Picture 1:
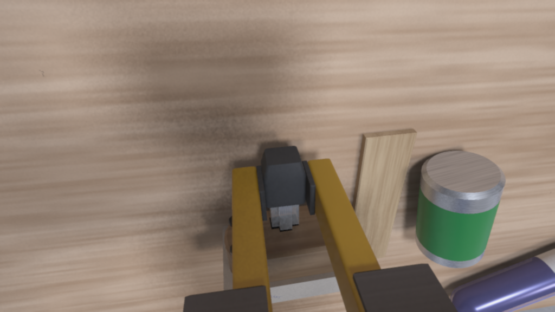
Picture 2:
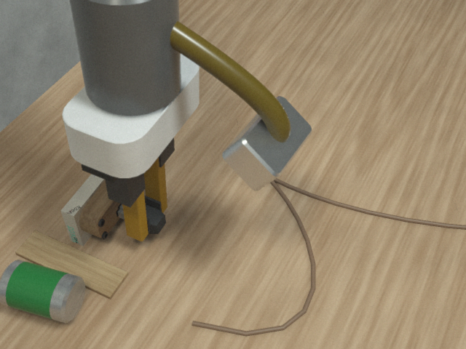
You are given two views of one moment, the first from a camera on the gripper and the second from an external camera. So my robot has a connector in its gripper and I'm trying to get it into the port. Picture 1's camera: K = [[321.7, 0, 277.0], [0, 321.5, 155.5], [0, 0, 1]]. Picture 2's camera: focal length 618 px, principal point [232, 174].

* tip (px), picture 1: [284, 220]
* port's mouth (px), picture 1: [283, 221]
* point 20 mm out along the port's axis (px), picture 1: [282, 186]
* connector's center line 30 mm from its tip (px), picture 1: [282, 166]
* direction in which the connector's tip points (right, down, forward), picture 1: [0.04, 0.80, 0.60]
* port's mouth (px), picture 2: [120, 209]
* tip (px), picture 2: [122, 209]
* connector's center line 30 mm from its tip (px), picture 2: [155, 222]
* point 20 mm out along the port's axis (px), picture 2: [142, 217]
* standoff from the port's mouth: 1.4 mm
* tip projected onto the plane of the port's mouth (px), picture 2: [120, 208]
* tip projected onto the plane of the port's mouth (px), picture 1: [284, 222]

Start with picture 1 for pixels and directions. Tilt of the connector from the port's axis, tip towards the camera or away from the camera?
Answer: away

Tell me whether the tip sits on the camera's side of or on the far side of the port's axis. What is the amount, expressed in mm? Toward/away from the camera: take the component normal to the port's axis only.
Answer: camera's side, 0.6 mm

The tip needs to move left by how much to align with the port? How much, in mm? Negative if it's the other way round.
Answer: 0.3
